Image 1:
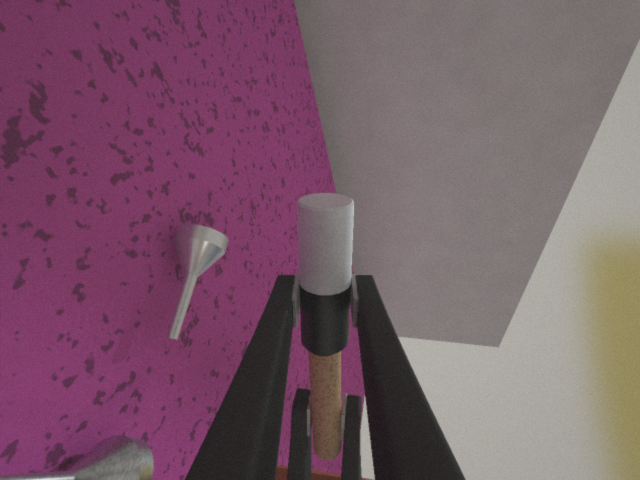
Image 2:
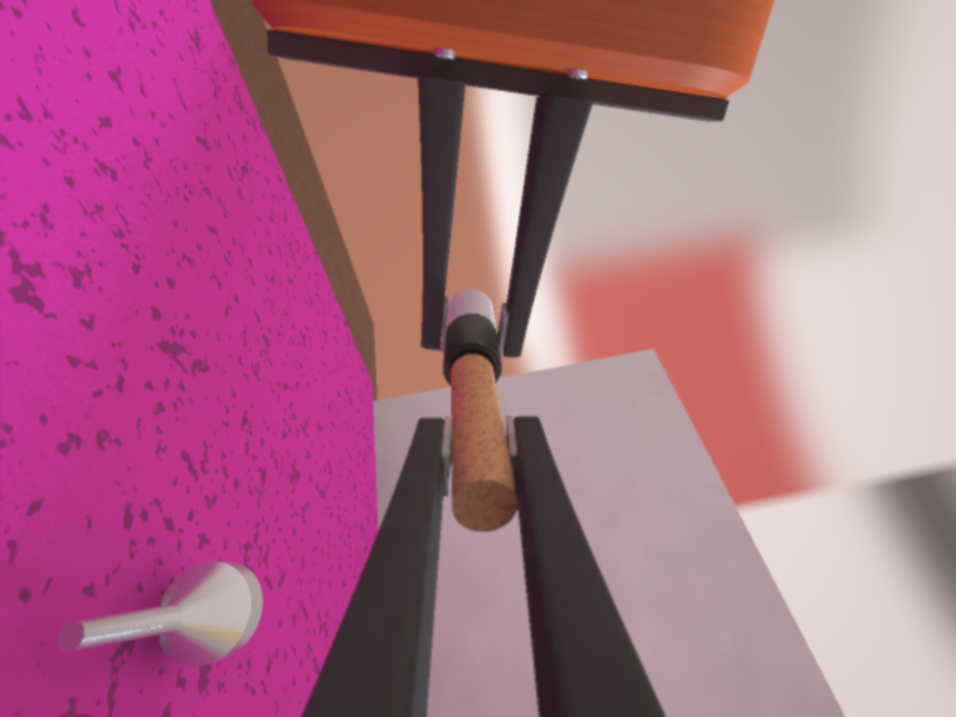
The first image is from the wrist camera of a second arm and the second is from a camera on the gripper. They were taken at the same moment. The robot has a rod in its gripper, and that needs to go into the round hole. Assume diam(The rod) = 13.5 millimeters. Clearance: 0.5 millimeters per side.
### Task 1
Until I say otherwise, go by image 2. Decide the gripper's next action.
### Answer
It's lined up and straight, so slide it straight in.
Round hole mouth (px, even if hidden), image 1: [324, 338]
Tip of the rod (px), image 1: [324, 344]
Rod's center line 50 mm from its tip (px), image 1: [327, 429]
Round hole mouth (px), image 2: [472, 369]
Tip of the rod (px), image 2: [472, 373]
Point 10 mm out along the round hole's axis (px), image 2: [473, 383]
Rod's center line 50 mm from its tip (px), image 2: [481, 472]
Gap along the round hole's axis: 3.1 mm
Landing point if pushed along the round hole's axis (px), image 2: [471, 369]
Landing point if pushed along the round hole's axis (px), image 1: [324, 338]
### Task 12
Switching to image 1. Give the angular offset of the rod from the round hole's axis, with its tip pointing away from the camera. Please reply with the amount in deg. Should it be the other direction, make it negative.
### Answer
0
